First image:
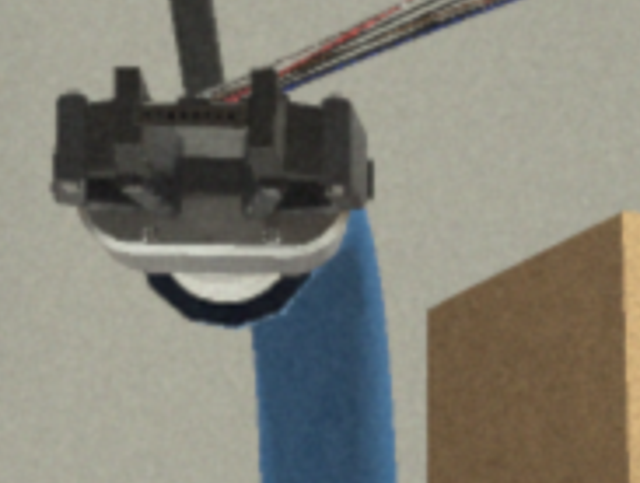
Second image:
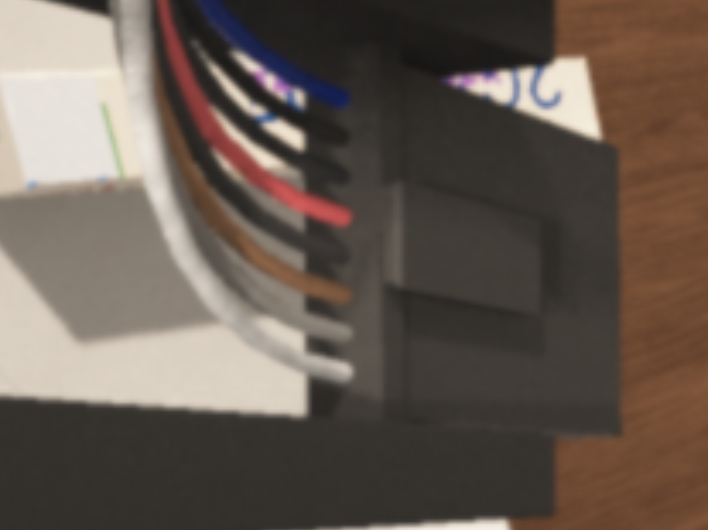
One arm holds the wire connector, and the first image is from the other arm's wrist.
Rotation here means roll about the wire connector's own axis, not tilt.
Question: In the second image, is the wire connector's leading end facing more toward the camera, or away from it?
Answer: away
